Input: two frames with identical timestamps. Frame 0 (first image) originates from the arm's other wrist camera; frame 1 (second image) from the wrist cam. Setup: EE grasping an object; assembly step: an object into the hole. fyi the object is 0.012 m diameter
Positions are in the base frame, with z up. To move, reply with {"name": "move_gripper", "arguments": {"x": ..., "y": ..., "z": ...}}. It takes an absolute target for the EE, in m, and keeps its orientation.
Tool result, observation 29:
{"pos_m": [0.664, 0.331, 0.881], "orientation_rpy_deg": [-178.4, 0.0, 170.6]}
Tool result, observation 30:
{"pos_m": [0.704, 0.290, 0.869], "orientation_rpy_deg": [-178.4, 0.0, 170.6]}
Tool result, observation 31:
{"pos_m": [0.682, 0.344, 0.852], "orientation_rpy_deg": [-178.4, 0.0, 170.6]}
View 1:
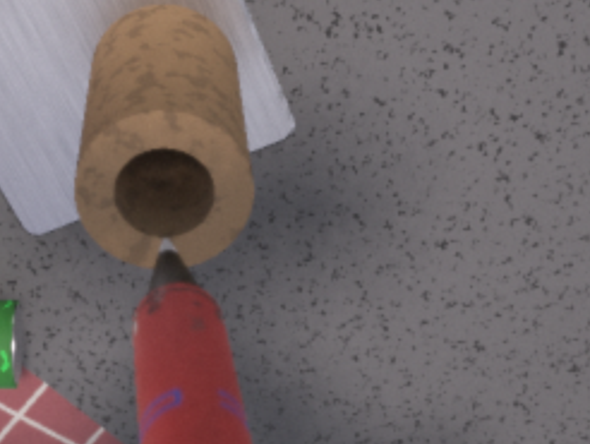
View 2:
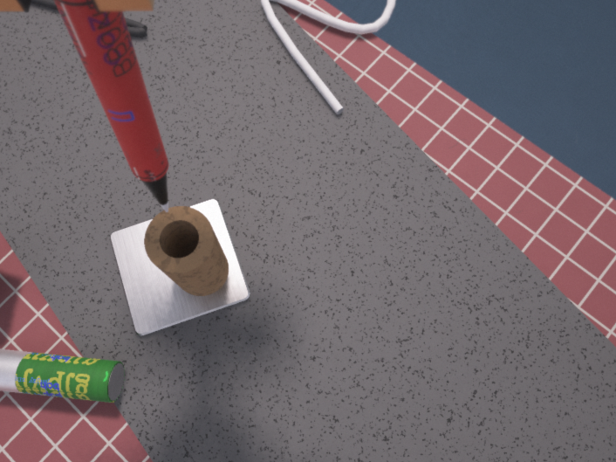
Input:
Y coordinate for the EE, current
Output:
0.344
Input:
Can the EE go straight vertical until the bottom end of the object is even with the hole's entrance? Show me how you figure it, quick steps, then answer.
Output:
Now at [0.682, 0.344, 0.852]
Move by [0.000, 0.000, -0.022]
x: 0.682 + 0.000 = 0.682
y: 0.344 + 0.000 = 0.344
z: 0.852 - 0.022 = 0.830
Answer: {"name": "move_gripper", "arguments": {"x": 0.682, "y": 0.344, "z": 0.830}}
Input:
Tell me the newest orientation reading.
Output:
[-178.4, 0.0, 170.6]
